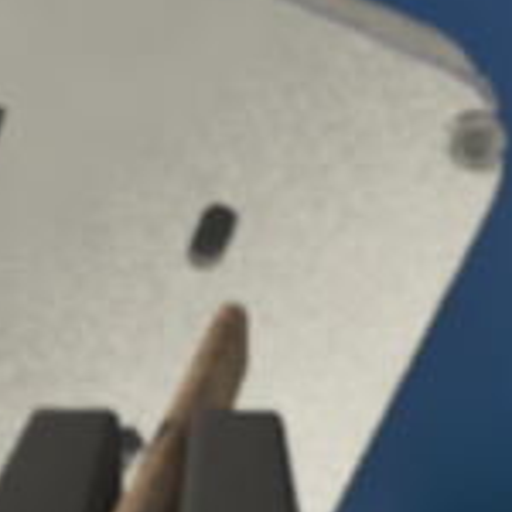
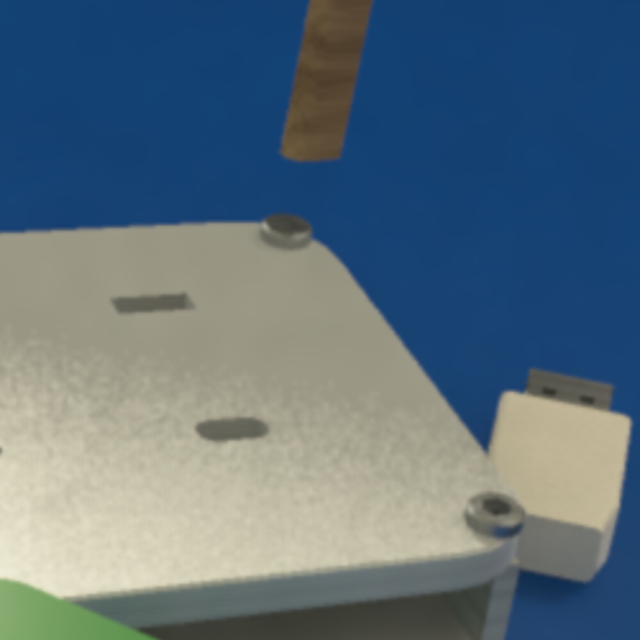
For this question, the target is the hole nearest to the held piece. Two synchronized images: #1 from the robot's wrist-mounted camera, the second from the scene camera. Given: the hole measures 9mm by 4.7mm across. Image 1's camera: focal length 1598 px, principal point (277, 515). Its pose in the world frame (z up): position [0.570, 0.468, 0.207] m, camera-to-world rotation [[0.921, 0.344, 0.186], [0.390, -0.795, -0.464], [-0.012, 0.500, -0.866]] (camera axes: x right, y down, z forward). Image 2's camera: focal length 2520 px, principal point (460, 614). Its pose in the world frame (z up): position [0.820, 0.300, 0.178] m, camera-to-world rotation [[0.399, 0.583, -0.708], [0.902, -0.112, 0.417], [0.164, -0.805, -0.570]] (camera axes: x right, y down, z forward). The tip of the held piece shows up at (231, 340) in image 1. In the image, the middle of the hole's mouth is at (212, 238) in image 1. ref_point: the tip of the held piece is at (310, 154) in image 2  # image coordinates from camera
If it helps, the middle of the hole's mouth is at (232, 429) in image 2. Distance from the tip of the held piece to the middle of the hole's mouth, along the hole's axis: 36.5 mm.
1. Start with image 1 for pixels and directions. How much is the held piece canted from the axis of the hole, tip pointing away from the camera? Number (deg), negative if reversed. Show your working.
Tip at (231, 340)
30 mm back along its center line: (192, 432)
If it were straight, that would be at (218, 485)
The difference has a component of 47.0 px towards the camera
At about 10.55 px/mm, that's 47.0 / 10.55 = 4.5 mm
Its rear end leans asin(4.5 / 30) = 9° that way, so its tip points away from the camera
Answer: +9
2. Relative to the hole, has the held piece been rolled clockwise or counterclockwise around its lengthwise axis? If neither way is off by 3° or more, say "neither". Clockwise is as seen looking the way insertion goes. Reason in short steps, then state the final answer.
Across its tip, its midline runs from (214, 340) to (249, 341)
Matched to the hole, that would run from (215, 333) to (248, 348)
So it's rolled about 23° counterclockwise
Answer: Counterclockwise
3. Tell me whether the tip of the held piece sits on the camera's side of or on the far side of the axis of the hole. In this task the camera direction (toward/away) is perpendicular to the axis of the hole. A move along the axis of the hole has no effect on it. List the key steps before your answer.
Image 1: tip at (231, 340), hole at (212, 238)
Image 2: tip at (310, 154), hole at (232, 429)
Let g be the gap along the axis, d the offset away from image 1's camera, and s the offset to the right in image 1
s ≈ 3.4 mm
In image 1 it looks 9.8 mm out along the axis: 0.35 g + 0.94 d - 0.02 s = 9.8
In image 2 it looks 30.8 mm out along the axis: 0.85 g - 0.33 d - 0.4 s = 30.8
Solving: g = 36.6 mm, d = -3.1 mm
Answer: Camera's side
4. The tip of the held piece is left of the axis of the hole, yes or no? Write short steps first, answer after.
Tip at (231, 340), hole at (212, 238)
Gap along the axis ≈ 36.5 mm
Pushed straight in, it lands at (243, 217)
Its miss has a component of 28.0 px right
Scale that way ≈ 8.3 px/mm
Offset = 28.0 / 8.3 = 3.4 mm
Answer: No
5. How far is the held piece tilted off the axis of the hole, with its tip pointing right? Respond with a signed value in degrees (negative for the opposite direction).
+5
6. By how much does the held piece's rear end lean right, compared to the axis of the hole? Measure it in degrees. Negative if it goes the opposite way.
-5
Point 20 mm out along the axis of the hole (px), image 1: (204, 301)
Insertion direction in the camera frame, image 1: [0.01, -0.50, 0.87]
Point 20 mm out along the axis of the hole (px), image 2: (252, 279)
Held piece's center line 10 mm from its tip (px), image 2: (328, 65)
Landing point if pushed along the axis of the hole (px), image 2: (269, 437)
